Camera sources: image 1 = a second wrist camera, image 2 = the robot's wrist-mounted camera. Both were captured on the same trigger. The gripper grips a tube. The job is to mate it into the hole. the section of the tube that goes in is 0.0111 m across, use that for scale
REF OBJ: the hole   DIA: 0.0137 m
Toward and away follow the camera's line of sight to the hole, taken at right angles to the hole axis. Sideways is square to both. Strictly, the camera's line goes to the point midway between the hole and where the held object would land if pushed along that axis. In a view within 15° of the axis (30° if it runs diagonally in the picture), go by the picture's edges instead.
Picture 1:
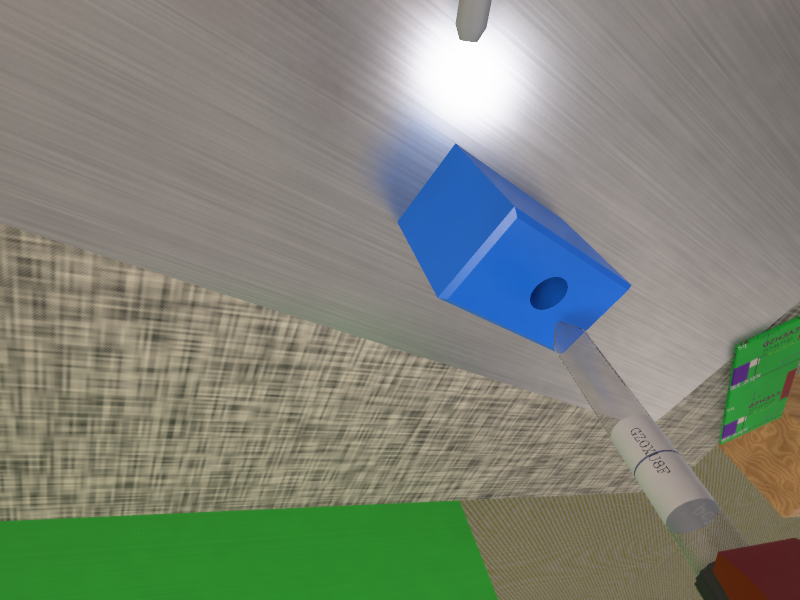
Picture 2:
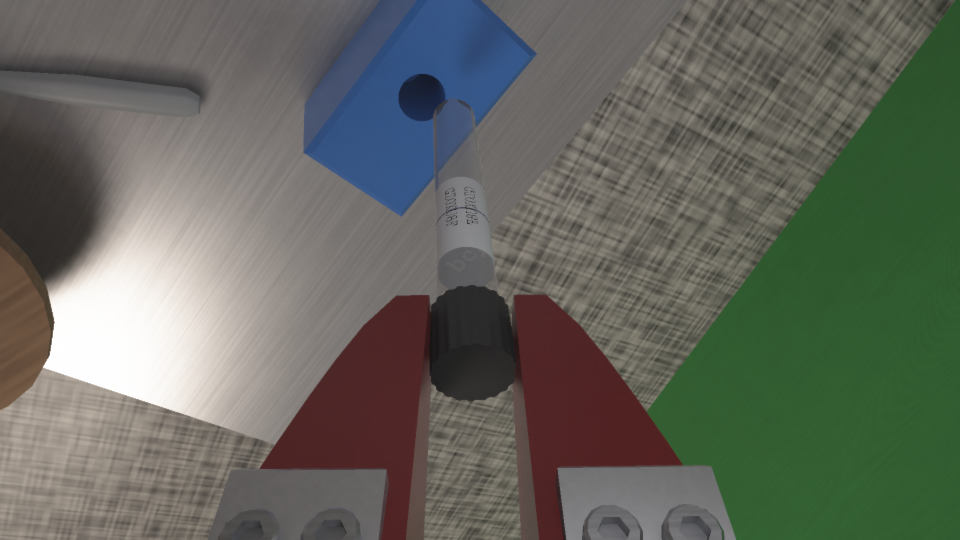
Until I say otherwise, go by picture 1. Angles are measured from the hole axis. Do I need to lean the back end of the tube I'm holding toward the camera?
No.
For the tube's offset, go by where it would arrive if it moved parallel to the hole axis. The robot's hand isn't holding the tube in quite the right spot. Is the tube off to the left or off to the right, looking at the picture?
It's off to the left.
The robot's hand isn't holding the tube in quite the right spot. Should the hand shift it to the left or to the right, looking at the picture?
It should shift it to the right.
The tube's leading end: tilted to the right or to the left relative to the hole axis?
Right
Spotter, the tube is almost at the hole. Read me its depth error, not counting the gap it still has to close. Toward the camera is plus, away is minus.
-6 mm
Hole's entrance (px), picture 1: (548, 293)
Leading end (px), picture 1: (558, 324)
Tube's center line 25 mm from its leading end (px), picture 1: (591, 371)
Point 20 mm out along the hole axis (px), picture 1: (581, 333)
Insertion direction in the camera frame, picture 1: [-0.27, -0.61, 0.75]
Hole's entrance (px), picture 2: (422, 98)
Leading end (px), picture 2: (452, 102)
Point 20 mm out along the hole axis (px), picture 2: (433, 119)
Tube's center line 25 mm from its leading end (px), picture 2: (456, 146)
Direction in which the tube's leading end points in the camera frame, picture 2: [-0.07, -0.65, 0.76]
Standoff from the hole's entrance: 8 mm
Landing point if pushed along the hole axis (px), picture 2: (447, 94)
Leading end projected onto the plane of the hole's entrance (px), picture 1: (547, 310)
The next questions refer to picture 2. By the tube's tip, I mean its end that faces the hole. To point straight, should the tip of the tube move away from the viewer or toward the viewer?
away
